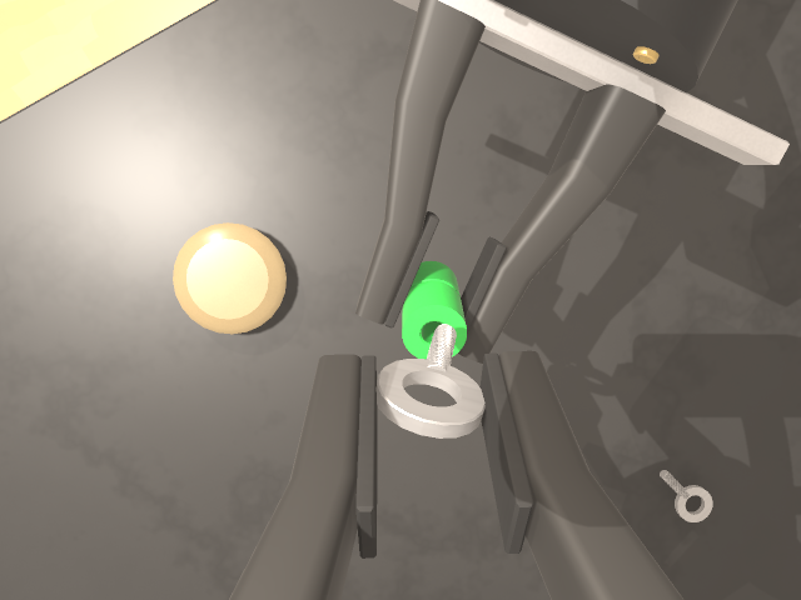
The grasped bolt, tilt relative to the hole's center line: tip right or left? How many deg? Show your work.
Tip at (445, 333)
30 mm back along its center line: (426, 411)
If it were straight, that would be at (456, 418)
The difference has a component of 28.9 px left
At about 5.88 px/mm, that's 28.9 / 5.88 = 4.9 mm
Its rear end leans asin(4.9 / 30) = 9° that way, so its tip points right
=> 9° right

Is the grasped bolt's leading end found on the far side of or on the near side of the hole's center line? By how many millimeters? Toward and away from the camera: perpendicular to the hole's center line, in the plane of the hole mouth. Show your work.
Tip at (445, 333), hole at (434, 334)
Gap along the axis ≈ 7.5 mm
Pushed straight in, it lands at (443, 318)
Its miss has a component of 14.9 px to the near side
Scale that way ≈ 3.78 px/mm
Offset = 14.9 / 3.78 = 3.9 mm
=> 3.9 mm to the near side

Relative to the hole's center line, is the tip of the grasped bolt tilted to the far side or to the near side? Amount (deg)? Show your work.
Tip at (445, 333)
30 mm back along its center line: (426, 411)
If it were straight, that would be at (456, 418)
The difference has a component of 9.1 px to the near side
At about 4.78 px/mm, that's 9.1 / 4.78 = 1.9 mm
Its rear end leans asin(1.9 / 30) = 4° that way, so its tip points to the far side
=> 4° to the far side

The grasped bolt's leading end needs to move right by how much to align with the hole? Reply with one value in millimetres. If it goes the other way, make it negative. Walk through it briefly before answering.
Tip at (445, 333), hole at (434, 334)
Gap along the axis ≈ 7.5 mm
Pushed straight in, it lands at (443, 318)
Its miss has a component of 10.5 px right
Scale that way ≈ 4.3 px/mm
Offset = 10.5 / 4.3 = 2.4 mm
=> -2.4
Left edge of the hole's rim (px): (421, 335)
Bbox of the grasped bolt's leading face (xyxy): [434, 323, 456, 343]
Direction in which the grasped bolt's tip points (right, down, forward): [0.17, -0.38, 0.91]
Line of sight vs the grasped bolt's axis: 27°
